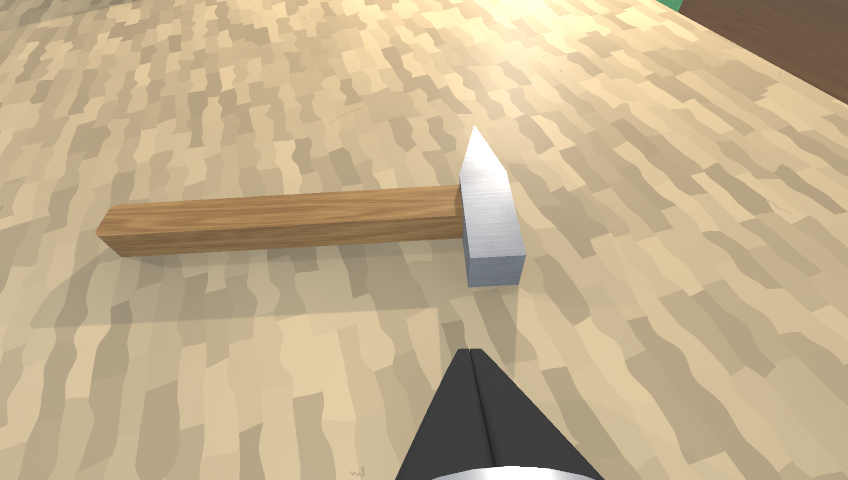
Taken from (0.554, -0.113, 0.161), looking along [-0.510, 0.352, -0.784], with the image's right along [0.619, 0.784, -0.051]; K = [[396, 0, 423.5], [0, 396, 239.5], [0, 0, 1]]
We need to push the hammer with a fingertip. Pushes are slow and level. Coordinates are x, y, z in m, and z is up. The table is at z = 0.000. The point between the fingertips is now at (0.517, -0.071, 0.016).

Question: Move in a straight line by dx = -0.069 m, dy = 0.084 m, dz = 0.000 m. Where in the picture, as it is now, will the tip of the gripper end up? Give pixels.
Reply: (499, 169)

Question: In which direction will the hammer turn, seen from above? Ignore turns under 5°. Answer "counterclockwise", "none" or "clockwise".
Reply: counterclockwise

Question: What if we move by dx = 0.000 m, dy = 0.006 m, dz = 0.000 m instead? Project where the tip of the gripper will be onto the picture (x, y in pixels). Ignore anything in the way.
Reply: (481, 353)
